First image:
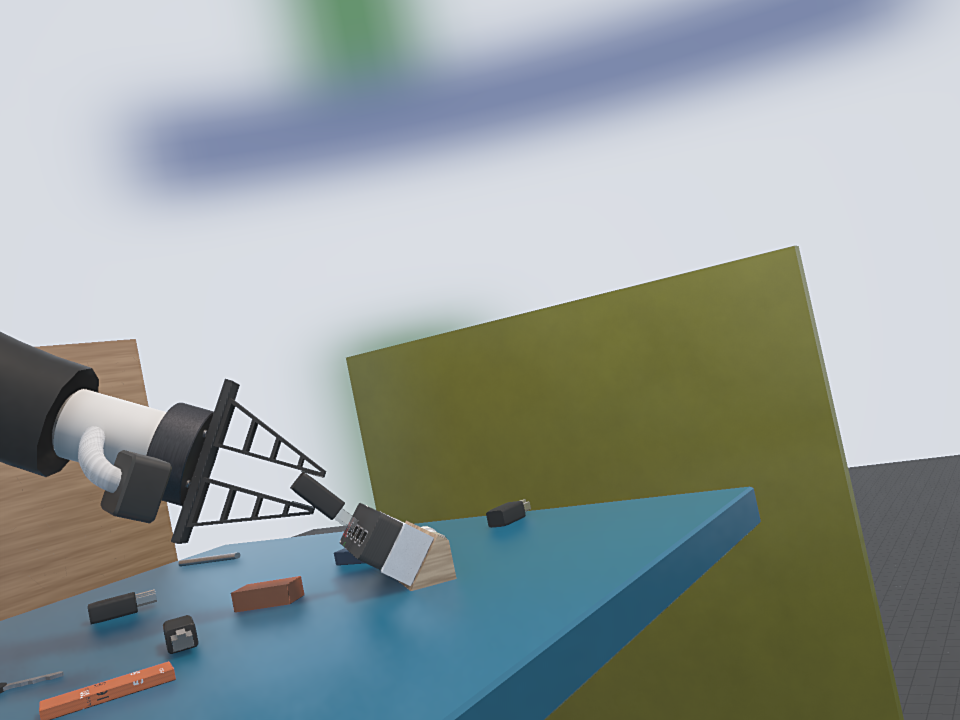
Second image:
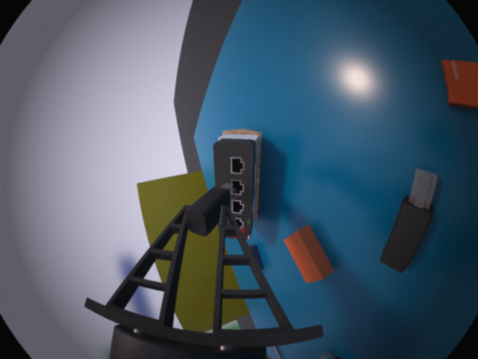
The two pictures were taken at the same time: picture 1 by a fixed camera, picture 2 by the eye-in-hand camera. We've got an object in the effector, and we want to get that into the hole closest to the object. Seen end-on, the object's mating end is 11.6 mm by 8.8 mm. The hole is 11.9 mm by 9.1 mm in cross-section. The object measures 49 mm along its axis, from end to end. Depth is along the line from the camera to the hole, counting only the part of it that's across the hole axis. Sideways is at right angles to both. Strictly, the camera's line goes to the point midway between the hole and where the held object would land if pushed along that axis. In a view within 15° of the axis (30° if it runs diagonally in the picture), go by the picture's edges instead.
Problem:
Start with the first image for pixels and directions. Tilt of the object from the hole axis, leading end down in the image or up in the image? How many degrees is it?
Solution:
11 degrees down

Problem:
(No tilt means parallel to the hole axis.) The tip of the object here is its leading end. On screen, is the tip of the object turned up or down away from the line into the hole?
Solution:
down

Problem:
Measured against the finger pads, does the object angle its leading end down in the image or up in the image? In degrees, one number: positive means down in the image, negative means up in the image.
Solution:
21

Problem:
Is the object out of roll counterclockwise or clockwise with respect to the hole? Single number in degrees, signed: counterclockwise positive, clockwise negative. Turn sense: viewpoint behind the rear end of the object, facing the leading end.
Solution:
0

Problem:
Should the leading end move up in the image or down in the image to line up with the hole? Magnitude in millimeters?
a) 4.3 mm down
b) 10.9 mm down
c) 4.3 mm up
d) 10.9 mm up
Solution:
a

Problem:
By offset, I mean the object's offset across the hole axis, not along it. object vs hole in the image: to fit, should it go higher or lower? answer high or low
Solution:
low
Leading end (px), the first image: (354, 524)
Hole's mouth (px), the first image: (359, 533)
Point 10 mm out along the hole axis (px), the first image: (346, 527)
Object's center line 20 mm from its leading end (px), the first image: (331, 506)
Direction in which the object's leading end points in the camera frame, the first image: [0.76, 0.63, 0.17]
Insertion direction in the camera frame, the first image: [0.86, 0.47, 0.20]
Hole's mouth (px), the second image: (236, 187)
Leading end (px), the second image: (229, 189)
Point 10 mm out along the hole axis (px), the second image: (233, 193)
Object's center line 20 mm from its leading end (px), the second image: (218, 201)
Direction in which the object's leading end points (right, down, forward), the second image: [0.36, -0.36, 0.86]
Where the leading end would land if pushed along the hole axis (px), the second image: (231, 187)
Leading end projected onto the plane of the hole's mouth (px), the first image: (362, 527)
